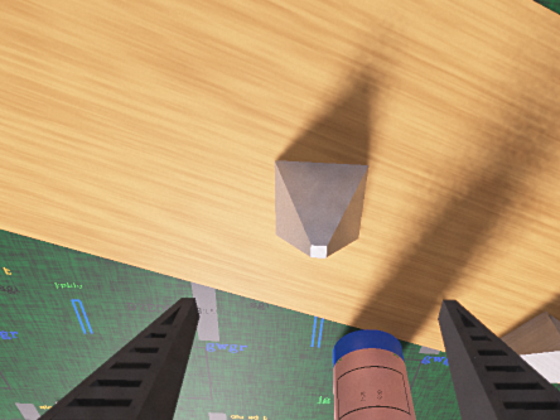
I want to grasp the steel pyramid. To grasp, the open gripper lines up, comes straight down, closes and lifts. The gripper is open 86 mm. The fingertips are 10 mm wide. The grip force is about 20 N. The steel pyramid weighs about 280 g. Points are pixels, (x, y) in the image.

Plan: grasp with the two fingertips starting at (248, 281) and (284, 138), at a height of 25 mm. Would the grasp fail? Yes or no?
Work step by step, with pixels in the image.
Way in: clear.
Between the pads: nothing. They close 8 mm to the side of it.
Answer: Yes
